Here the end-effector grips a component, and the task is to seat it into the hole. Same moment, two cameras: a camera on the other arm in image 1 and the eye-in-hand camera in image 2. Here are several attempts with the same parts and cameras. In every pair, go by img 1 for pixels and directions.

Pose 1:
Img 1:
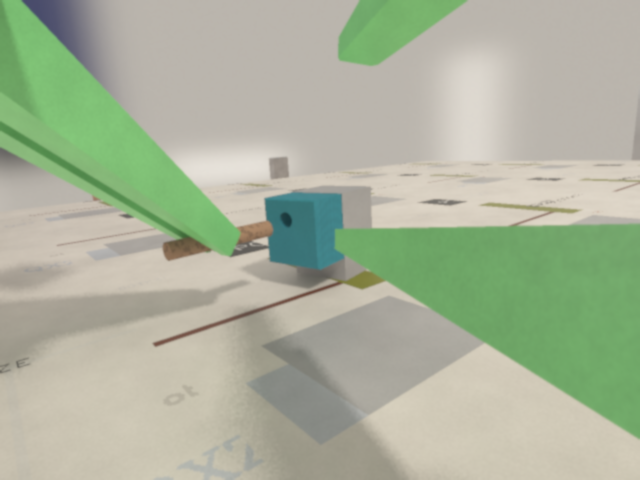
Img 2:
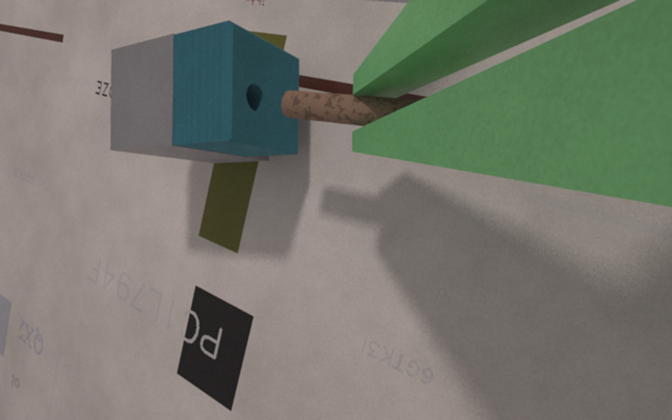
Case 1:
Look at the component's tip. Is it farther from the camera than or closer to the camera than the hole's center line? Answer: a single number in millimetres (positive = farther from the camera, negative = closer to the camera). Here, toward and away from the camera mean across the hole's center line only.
3.2
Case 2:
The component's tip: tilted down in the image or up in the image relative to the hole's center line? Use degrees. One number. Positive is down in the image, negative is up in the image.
2.7
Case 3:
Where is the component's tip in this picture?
[267, 228]

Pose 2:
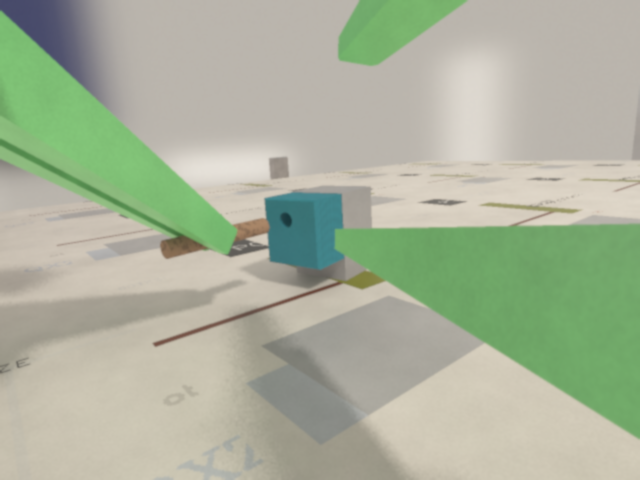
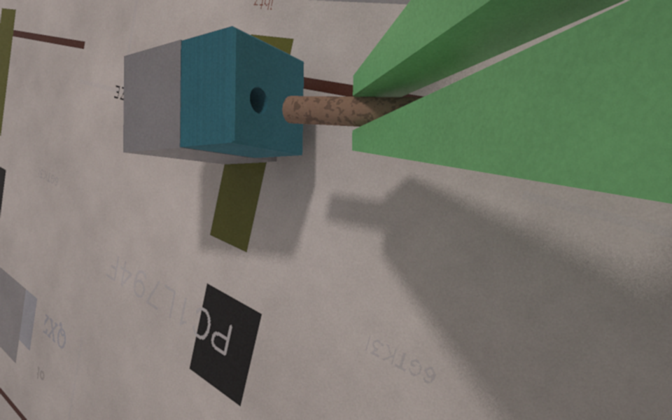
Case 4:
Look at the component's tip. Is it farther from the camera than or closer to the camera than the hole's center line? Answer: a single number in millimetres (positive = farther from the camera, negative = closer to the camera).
4.1
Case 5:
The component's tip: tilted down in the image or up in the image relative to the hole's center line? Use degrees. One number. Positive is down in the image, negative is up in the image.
1.6
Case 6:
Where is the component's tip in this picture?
[264, 225]

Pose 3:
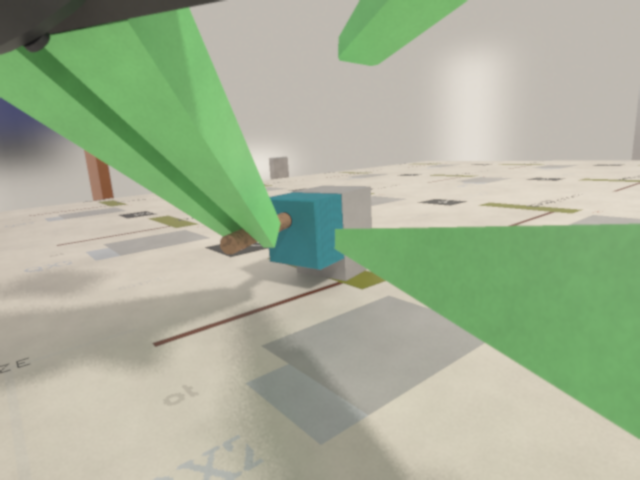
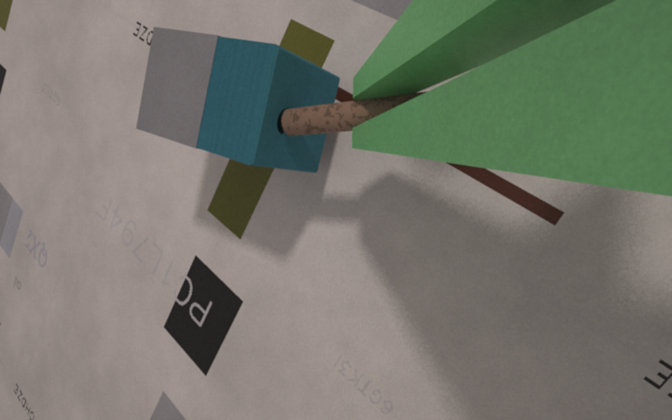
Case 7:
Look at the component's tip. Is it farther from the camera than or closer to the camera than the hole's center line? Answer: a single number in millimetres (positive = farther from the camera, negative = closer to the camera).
0.0
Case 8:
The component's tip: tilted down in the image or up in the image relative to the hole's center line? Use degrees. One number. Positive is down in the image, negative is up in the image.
-3.6
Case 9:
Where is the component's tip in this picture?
[283, 220]

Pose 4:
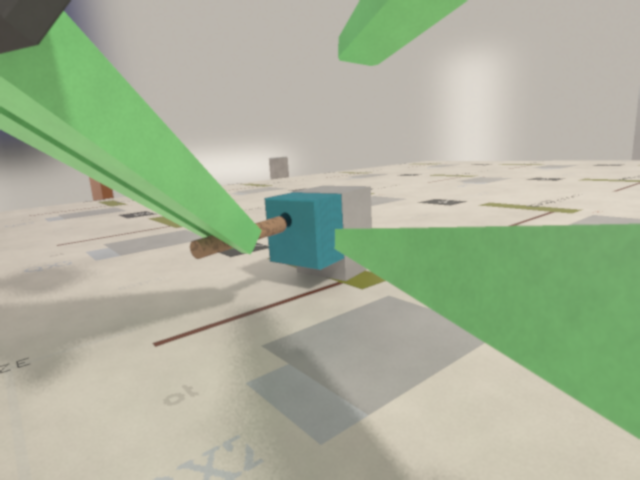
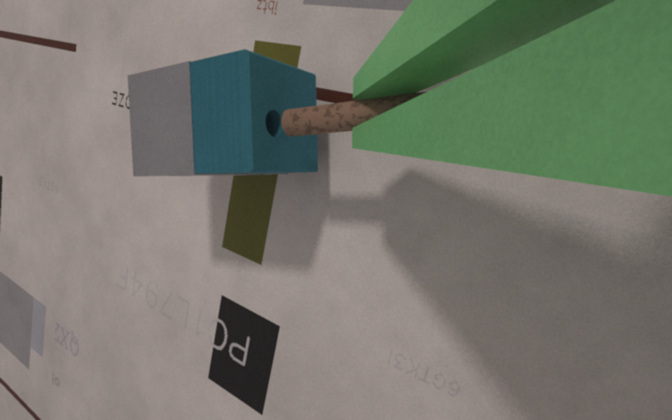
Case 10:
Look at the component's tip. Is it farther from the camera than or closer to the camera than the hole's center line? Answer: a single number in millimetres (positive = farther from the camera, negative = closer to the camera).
0.5
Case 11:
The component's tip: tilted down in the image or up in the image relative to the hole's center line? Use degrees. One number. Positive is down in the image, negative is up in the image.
-0.5
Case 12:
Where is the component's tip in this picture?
[279, 224]
